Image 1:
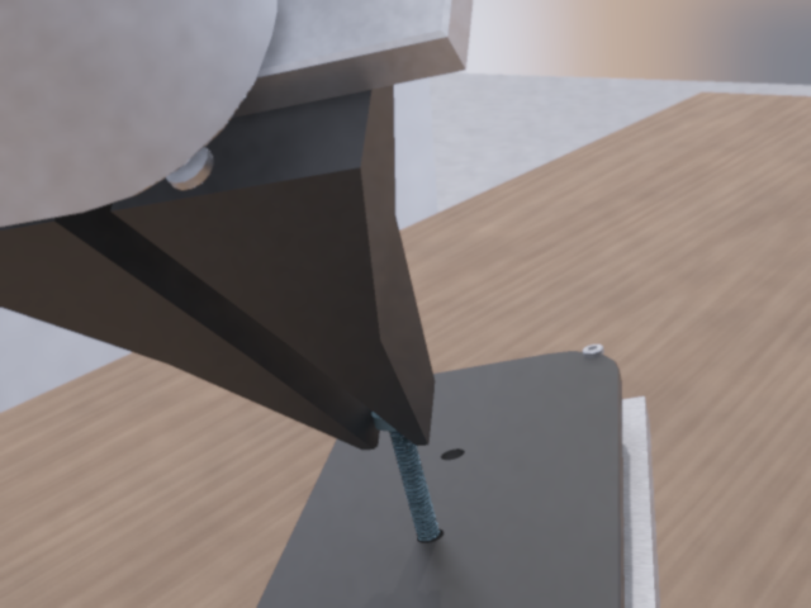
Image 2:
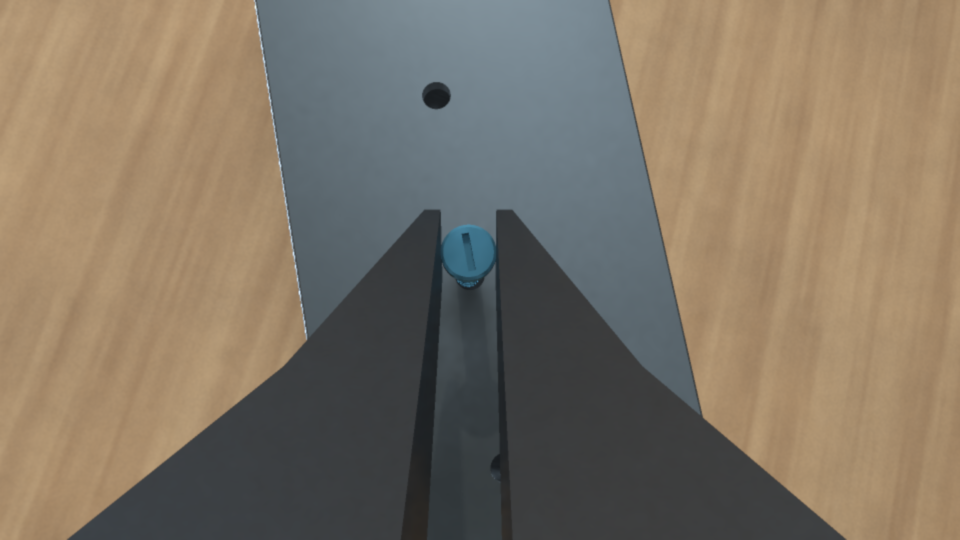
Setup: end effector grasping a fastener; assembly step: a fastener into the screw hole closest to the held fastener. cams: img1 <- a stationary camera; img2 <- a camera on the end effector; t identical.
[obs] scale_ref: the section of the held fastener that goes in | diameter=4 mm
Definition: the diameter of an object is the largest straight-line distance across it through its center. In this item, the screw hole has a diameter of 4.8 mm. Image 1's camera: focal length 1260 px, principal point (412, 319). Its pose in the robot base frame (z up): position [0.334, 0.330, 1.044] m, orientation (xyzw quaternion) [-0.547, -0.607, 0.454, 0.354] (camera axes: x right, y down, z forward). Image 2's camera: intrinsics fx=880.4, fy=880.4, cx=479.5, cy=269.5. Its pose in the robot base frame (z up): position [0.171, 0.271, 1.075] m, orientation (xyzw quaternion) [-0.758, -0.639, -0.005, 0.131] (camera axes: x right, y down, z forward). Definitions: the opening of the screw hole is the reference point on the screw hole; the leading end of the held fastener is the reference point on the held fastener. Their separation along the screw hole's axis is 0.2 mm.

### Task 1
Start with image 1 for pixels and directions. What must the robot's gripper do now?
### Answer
It's lined up and straight, so slide it straight in.
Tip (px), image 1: (428, 534)
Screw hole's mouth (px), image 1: (430, 535)
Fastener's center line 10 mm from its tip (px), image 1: (414, 483)
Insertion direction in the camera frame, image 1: [0.24, 0.92, 0.30]
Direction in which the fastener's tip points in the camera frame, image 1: [0.23, 0.91, 0.33]
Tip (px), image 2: (468, 275)
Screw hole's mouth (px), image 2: (469, 275)
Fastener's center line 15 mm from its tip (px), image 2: (468, 262)
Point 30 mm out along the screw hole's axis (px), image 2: (467, 238)
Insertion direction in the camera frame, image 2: [0.00, 0.16, 0.99]
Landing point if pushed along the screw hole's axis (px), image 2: (468, 275)
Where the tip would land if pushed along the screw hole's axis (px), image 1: (428, 535)
